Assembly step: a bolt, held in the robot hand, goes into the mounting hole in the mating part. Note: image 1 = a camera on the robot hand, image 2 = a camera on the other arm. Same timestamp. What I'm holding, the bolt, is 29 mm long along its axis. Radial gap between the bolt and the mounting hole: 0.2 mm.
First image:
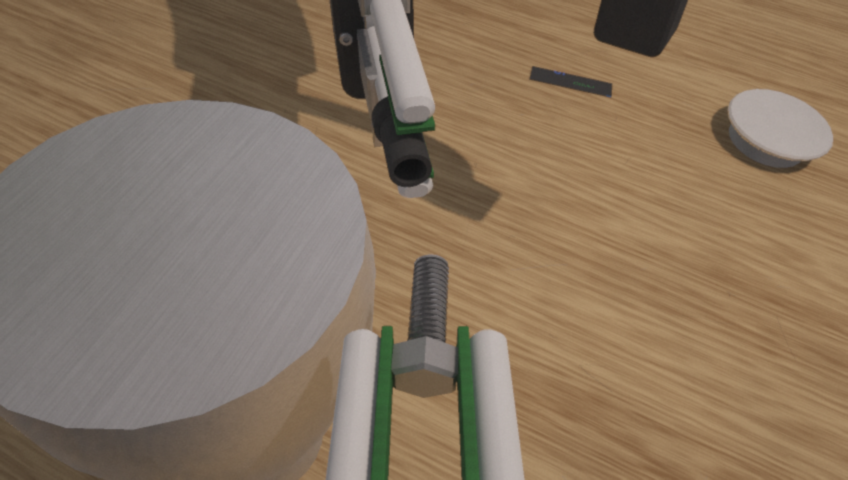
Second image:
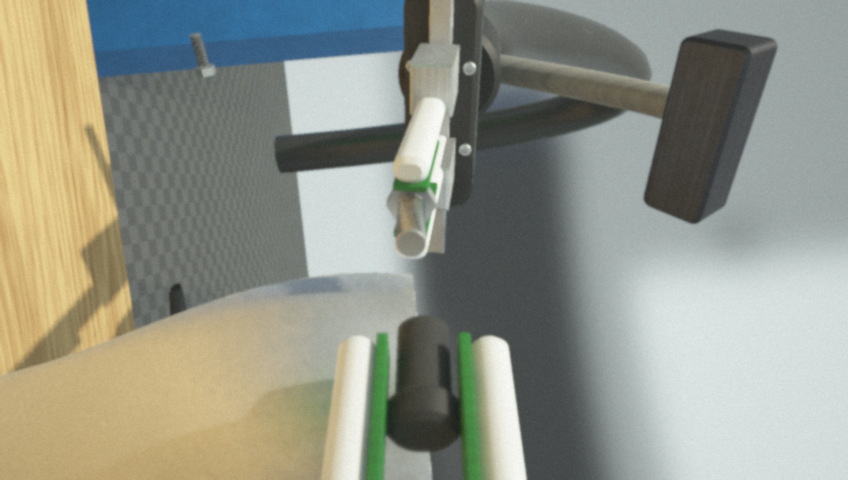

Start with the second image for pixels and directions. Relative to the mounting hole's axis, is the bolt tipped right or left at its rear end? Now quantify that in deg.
1° left
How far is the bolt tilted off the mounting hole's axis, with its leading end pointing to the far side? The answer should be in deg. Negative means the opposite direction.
-14
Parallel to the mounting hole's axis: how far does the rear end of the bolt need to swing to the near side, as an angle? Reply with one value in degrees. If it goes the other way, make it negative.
+14
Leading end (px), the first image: (431, 264)
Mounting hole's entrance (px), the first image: (410, 171)
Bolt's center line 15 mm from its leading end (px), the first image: (427, 322)
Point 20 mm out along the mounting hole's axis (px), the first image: (425, 230)
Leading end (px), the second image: (411, 244)
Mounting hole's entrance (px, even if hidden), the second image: (423, 332)
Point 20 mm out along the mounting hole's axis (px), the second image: (423, 265)
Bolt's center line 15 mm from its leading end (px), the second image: (411, 217)
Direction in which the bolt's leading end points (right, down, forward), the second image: [0.01, 0.48, -0.88]
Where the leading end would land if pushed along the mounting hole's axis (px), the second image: (409, 331)
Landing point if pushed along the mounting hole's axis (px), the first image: (410, 180)
